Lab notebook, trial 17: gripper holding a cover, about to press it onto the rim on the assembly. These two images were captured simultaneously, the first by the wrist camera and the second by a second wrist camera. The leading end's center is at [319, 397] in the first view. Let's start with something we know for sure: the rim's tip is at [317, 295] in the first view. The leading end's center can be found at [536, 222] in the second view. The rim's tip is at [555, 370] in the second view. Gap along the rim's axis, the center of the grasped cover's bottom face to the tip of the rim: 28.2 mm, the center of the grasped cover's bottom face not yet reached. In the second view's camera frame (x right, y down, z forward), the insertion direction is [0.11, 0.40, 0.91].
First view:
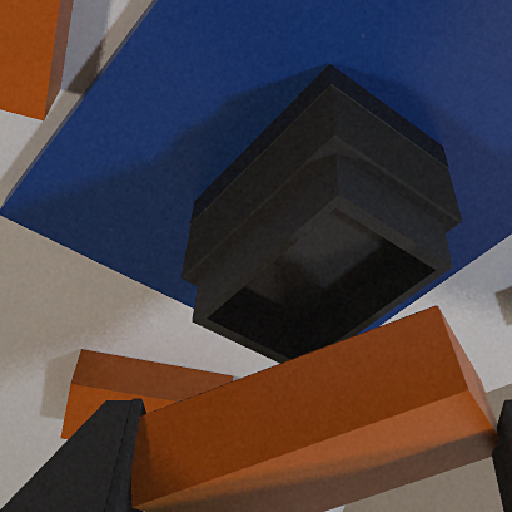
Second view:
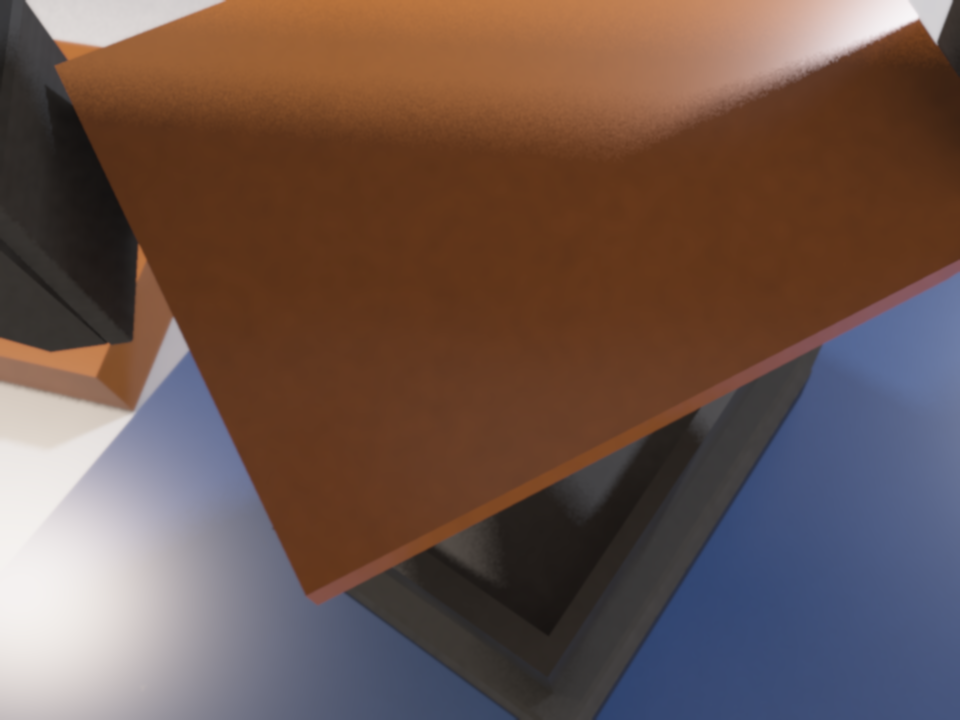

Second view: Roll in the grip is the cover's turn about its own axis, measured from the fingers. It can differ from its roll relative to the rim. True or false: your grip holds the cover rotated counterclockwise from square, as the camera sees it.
True
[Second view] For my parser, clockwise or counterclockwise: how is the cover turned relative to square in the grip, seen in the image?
counterclockwise
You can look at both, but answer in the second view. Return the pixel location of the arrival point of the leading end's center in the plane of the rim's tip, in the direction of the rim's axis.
[550, 352]
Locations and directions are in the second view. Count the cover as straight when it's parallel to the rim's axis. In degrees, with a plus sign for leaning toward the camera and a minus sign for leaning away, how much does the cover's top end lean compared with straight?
+9°
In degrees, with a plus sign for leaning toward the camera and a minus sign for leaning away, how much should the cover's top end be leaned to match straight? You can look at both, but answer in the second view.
-9°
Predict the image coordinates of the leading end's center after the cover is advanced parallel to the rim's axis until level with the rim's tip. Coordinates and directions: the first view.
[316, 289]
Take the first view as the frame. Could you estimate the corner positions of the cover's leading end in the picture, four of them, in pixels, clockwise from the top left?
[130, 418], [437, 303], [480, 378], [231, 466]
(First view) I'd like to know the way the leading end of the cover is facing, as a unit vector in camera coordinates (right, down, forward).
[-0.19, -0.72, 0.67]
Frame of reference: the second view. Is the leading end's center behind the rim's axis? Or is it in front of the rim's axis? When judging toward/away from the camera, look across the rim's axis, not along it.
Behind
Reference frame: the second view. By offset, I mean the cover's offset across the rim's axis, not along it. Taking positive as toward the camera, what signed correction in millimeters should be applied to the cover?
+2 mm
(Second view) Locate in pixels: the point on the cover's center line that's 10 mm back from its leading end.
[555, 173]
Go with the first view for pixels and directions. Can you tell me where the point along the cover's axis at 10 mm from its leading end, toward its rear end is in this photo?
[329, 447]
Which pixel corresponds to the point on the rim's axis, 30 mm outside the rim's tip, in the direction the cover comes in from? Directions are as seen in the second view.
[540, 234]
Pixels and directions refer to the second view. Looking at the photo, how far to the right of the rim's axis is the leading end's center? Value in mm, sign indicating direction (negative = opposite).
0
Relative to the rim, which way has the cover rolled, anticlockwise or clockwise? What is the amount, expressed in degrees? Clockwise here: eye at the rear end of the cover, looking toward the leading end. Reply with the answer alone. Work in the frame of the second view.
Clockwise, 27°
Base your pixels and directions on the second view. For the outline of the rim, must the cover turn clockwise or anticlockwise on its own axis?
Anticlockwise
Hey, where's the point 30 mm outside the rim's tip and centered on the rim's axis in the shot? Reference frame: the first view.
[320, 411]
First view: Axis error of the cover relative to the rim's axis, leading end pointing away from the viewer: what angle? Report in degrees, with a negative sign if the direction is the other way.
-10
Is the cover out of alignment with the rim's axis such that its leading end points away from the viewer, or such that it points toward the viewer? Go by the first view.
Toward
